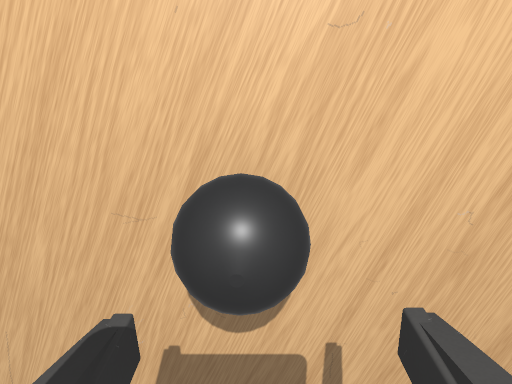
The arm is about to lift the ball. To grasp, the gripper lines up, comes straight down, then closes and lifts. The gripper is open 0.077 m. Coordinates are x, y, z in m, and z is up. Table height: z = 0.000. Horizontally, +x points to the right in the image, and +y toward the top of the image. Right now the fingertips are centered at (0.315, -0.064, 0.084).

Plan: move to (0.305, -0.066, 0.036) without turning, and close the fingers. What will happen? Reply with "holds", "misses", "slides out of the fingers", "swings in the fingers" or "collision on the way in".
holds

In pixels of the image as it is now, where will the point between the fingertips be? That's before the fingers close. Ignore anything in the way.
(240, 256)

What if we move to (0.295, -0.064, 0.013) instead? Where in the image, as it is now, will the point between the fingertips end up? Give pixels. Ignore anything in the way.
(224, 230)

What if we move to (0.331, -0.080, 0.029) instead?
(299, 276)
